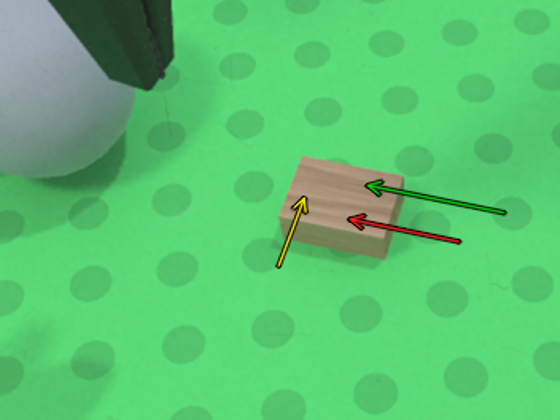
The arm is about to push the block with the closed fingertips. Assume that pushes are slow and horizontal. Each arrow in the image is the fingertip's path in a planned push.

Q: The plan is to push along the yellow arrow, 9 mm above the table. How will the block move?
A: It slides, and turns clockwise by about 40° (seen from above).
